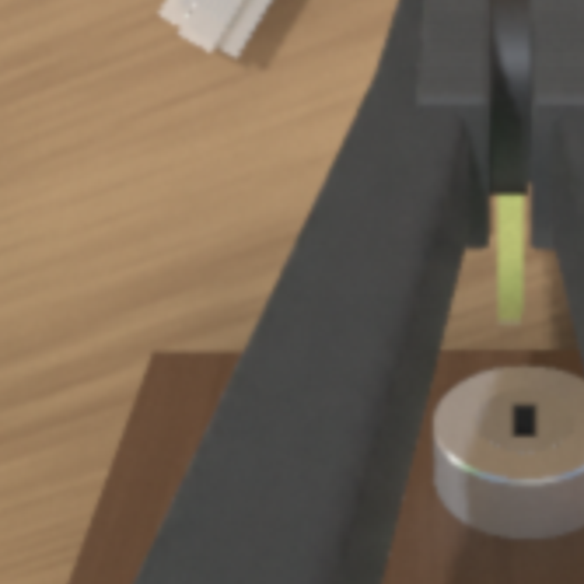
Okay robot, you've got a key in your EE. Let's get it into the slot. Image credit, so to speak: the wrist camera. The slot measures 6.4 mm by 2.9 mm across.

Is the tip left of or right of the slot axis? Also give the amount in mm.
left, 1.5 mm
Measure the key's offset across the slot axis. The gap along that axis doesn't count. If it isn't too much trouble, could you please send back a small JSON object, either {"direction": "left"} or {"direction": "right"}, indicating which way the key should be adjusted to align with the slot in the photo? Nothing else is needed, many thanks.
{"direction": "right"}
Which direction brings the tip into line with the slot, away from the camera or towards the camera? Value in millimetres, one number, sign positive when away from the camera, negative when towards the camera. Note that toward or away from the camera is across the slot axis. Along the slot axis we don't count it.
4.1
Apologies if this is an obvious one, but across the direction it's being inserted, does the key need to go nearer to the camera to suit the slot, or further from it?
further
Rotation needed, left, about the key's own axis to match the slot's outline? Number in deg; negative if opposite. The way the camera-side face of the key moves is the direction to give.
0.0
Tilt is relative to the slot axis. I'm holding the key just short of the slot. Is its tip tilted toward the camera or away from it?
Away from the camera.
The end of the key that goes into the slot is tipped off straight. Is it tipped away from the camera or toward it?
away
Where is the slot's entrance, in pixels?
[525, 419]
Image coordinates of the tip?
[510, 318]
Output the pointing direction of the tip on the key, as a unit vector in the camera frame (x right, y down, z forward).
[0.04, 0.82, 0.57]
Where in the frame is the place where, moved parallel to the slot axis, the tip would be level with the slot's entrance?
[513, 441]
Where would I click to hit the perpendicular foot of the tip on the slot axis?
[522, 298]
